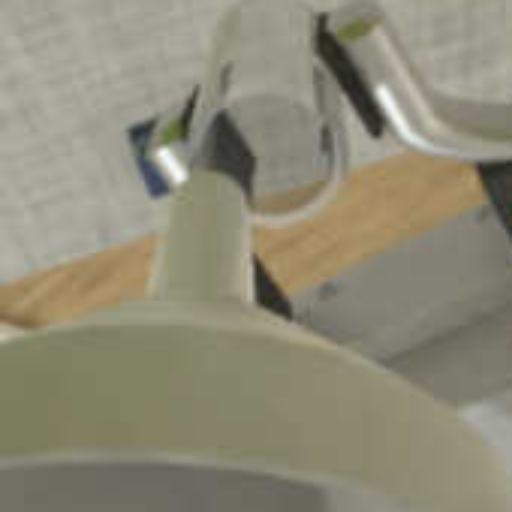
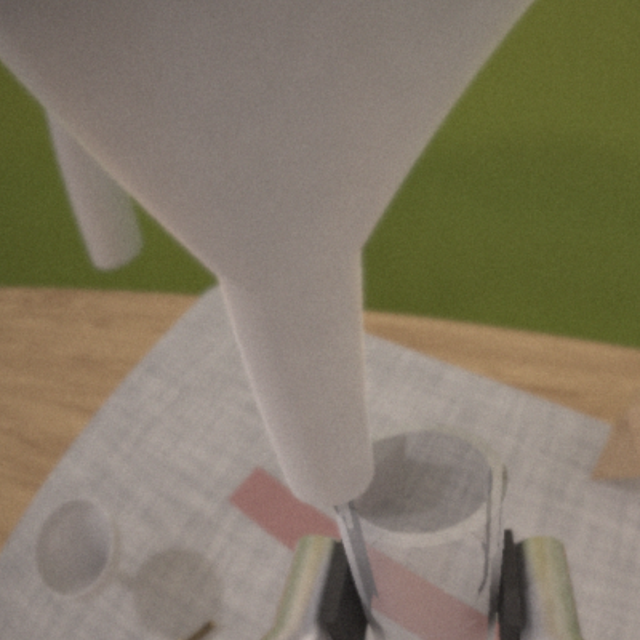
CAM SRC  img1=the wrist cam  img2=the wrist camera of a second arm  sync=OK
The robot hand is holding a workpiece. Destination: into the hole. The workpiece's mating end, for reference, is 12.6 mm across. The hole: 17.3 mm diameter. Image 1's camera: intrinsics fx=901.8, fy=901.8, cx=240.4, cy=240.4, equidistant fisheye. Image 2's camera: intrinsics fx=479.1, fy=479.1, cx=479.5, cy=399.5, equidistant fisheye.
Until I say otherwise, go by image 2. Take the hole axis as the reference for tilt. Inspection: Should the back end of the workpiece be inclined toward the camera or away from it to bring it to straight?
The back end should be inclined 2.3° away from the camera.
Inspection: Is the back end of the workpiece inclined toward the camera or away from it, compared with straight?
The back end is inclined 2.3° toward the camera.
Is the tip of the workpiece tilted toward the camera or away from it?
away
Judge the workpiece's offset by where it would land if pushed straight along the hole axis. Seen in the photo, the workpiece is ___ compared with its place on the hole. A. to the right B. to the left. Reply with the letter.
B
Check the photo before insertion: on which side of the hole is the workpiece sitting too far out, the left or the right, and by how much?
The left, 9.9 mm
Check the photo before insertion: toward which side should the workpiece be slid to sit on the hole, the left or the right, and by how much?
The right, 9.9 mm
